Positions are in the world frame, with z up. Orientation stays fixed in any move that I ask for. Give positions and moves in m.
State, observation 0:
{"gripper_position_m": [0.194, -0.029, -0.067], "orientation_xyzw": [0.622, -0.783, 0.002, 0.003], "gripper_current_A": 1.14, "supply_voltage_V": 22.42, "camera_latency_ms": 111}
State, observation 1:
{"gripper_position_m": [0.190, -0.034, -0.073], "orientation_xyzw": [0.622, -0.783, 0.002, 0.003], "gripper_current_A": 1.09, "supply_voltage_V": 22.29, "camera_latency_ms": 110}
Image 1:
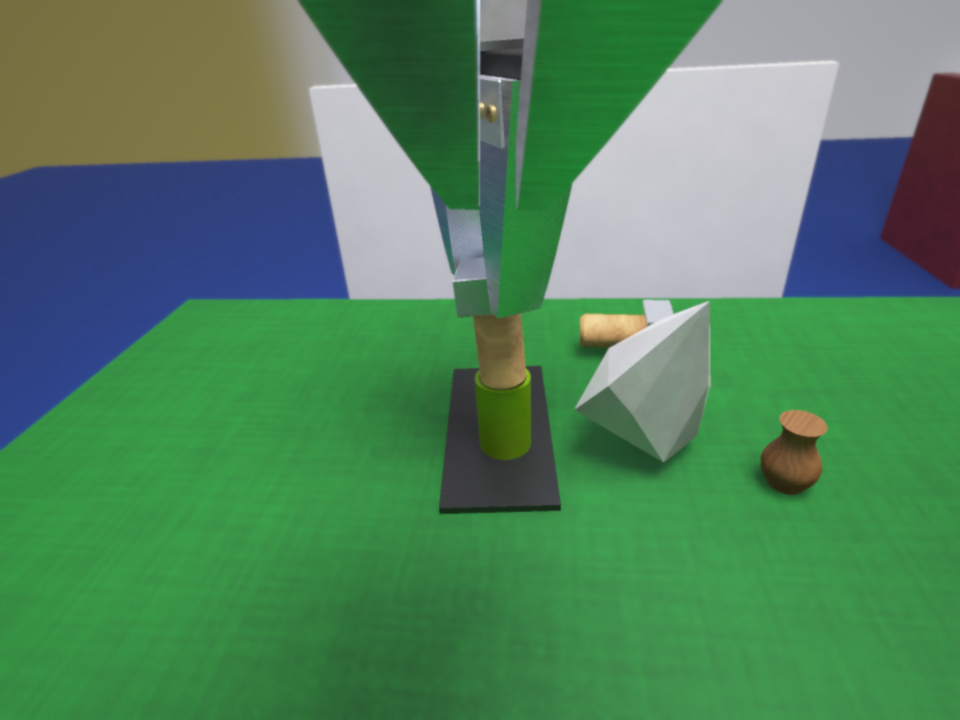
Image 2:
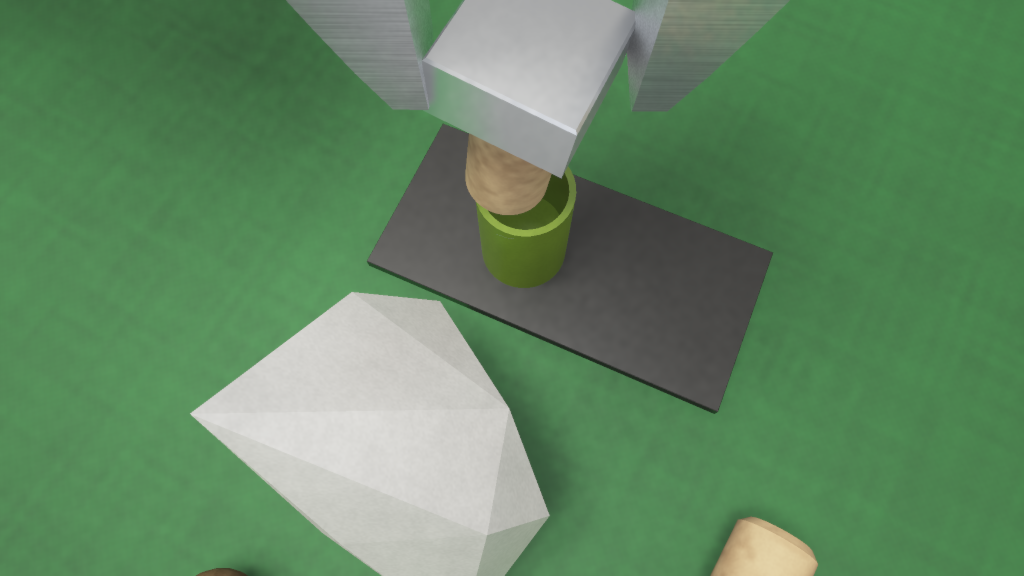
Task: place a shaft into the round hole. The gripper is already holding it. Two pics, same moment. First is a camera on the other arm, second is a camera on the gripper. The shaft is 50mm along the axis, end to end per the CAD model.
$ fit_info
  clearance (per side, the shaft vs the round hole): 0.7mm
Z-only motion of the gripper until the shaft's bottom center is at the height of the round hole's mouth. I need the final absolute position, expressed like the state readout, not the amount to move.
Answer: [0.190, -0.034, -0.074]
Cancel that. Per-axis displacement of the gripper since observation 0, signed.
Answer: [-0.004, -0.005, -0.006]
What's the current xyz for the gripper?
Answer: [0.190, -0.034, -0.073]
